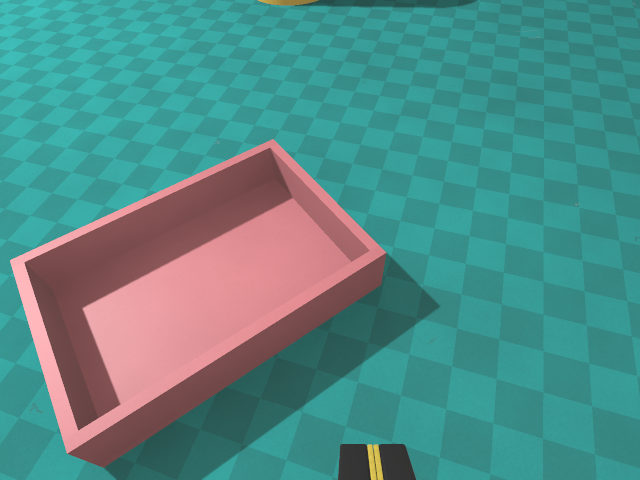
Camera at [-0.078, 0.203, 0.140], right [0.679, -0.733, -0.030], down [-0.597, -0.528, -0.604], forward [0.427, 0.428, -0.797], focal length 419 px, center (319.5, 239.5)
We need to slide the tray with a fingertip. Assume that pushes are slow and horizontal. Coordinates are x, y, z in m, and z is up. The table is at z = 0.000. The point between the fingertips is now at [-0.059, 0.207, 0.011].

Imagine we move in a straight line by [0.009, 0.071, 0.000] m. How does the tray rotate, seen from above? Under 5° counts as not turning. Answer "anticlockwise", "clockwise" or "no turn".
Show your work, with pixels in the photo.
The push goes from [372, 477] to [229, 301].
In the photo, it goes mostly up.
The center of mass is at [206, 278]. Projected to the push's height, it's at [203, 273].
The push's line passes through the center of mass.
Pushing up, through the center of mass, slides it with almost no turn.
Answer: no turn
